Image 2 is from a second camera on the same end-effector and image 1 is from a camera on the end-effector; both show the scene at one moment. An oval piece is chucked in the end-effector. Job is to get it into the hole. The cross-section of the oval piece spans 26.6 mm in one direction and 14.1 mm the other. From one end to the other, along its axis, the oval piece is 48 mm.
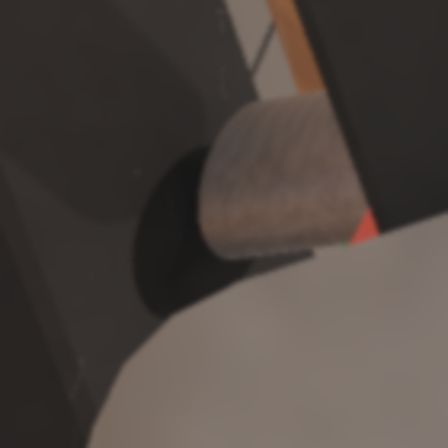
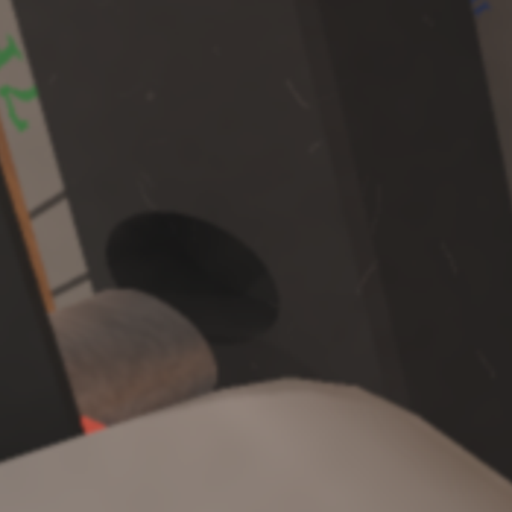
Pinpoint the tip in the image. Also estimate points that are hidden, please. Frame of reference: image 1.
(249, 176)
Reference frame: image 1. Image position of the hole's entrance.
(204, 228)
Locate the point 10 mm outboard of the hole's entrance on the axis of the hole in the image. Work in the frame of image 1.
(279, 217)
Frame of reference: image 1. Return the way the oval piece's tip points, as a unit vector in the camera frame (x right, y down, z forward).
[-0.91, 0.19, 0.37]
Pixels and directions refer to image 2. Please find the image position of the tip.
(146, 345)
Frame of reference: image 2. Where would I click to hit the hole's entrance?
(186, 277)
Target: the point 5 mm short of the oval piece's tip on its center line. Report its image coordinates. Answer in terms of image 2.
(111, 360)
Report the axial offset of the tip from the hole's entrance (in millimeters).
8.2
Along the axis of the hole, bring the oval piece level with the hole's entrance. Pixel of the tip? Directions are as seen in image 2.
(198, 318)
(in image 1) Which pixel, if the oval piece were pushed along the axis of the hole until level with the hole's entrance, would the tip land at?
(188, 186)
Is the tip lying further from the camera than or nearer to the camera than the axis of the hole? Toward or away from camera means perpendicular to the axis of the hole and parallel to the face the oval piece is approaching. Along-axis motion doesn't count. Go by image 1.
Nearer
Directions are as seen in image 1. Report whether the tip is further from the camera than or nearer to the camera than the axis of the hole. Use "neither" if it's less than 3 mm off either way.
neither
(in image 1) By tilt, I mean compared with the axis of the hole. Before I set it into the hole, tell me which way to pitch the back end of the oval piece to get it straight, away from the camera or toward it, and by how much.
Toward the camera by 6°
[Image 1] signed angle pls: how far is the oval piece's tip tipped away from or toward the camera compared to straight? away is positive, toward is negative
-6°
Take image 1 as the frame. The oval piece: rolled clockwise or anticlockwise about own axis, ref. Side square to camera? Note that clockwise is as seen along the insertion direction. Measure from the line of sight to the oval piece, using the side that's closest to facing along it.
Anticlockwise
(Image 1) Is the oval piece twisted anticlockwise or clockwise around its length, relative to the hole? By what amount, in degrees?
2 degrees anticlockwise
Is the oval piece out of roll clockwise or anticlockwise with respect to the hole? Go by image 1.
Anticlockwise
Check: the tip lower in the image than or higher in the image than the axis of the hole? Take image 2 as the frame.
Lower
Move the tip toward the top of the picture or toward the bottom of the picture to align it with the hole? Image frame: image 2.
Up
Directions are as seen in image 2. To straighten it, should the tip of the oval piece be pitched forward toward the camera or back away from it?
The tip should be pitched back away from the camera.
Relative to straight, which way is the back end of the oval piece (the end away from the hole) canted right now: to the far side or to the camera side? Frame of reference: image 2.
Far side
